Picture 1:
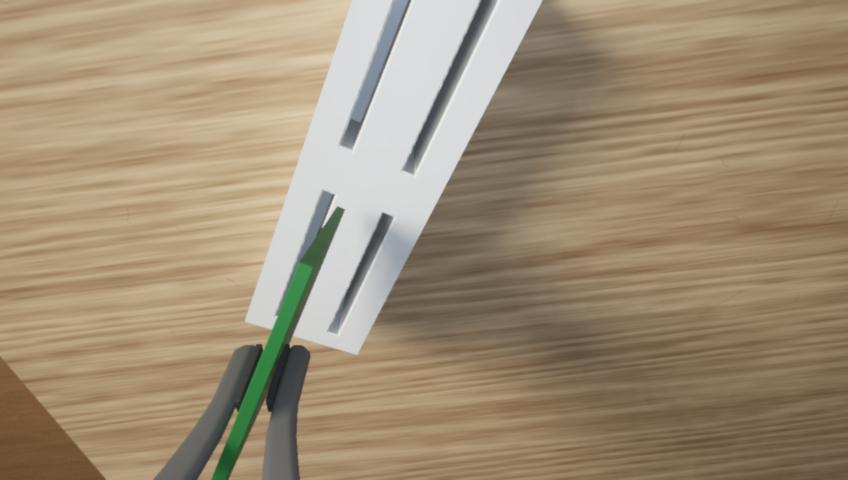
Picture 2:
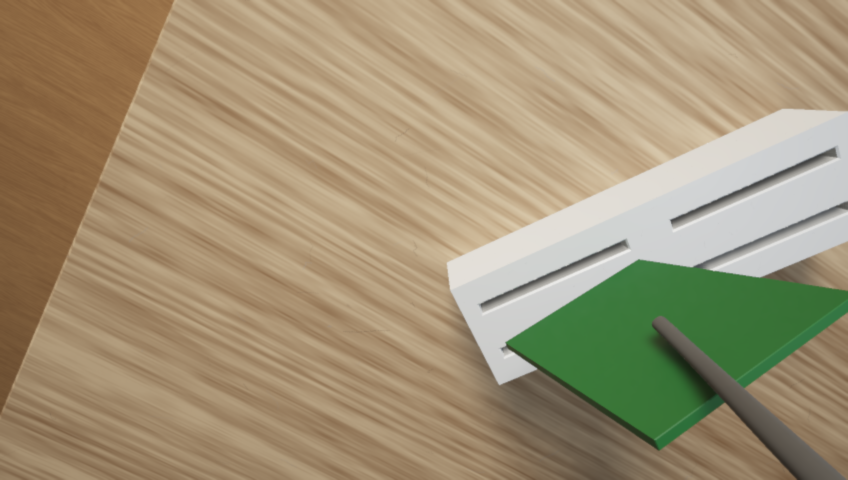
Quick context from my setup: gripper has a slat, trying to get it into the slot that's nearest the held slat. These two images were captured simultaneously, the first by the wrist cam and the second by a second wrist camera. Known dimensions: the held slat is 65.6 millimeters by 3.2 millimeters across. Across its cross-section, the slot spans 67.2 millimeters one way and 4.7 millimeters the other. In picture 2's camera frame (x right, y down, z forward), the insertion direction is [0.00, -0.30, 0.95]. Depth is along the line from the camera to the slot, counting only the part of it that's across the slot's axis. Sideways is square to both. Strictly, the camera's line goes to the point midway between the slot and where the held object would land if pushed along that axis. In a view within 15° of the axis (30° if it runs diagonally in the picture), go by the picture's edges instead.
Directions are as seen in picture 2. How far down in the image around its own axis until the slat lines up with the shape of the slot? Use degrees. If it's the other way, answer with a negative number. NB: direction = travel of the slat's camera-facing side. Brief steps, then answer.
Across its leading end, its midline runs from [506, 345] to [639, 262]
Matched to the slot, that would run from [506, 346] to [639, 261]
So it's rolled about 1° up in the image
=> 1
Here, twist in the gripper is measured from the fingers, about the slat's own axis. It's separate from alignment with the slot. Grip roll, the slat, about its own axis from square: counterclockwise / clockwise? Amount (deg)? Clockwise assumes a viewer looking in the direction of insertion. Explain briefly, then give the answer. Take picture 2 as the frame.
Across its leading end, its midline runs from [506, 345] to [639, 262]
Square in the fingers, that would run from [525, 370] to [623, 237]
So it's rolled about 23° clockwise
=> clockwise, 23°
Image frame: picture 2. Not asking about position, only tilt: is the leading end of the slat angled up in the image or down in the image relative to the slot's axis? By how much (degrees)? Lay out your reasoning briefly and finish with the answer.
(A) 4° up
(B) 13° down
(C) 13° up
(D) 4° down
Leading end at [575, 302]
50 mm back along its center line: [672, 335]
If it were straight, that would be at [626, 375]
The difference has a component of 34.3 px up in the image
At about 3.06 px/mm, that's 34.3 / 3.06 = 11.2 mm
Its rear end leans asin(11.2 / 50) = 13° that way, so its leading end points down in the image
=> B
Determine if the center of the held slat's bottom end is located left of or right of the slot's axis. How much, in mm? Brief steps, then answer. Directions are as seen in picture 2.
Leading end at [575, 302], slot at [552, 277]
Gap along the axis ≈ 17.8 mm
Pushed straight in, it lands at [562, 284]
Its miss has a component of 10.8 px right
Scale that way ≈ 2.34 px/mm
Offset = 10.8 / 2.34 = 4.6 mm
=> right, 4.6 mm
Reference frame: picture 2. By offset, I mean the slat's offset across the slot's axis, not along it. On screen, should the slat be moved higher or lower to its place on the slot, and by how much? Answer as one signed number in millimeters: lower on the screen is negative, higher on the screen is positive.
+3.2 mm
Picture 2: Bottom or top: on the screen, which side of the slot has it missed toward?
bottom
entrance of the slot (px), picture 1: [302, 261]
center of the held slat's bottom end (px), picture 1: [308, 287]
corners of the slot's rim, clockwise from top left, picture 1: [322, 191], [335, 195], [286, 320], [275, 316]
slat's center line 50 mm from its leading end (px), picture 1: [279, 344]
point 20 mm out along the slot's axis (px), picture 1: [292, 291]
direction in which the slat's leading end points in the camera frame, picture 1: [-0.08, -0.22, 0.97]
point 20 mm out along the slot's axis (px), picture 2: [565, 297]
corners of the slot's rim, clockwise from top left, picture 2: [478, 305], [625, 240], [629, 249], [482, 313]
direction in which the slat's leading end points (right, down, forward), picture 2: [-0.26, -0.07, 0.96]
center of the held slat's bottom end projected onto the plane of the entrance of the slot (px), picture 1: [316, 260]
